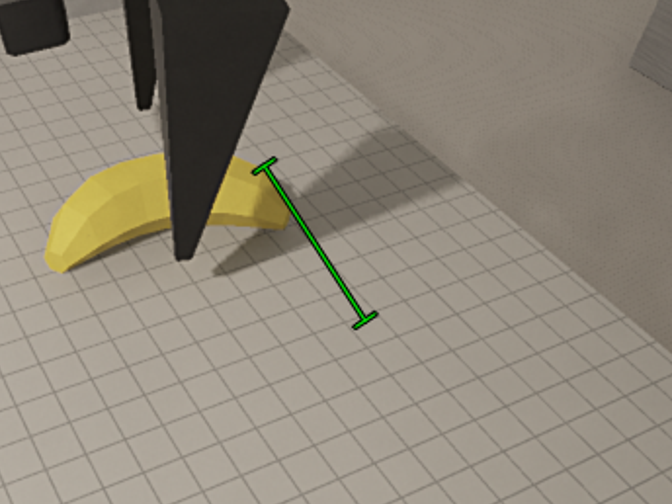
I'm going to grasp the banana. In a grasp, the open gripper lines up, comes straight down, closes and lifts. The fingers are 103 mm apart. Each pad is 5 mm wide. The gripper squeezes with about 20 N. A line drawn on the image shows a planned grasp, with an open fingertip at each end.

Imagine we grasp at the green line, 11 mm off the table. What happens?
A finger catches its edge, and pushes it aside.
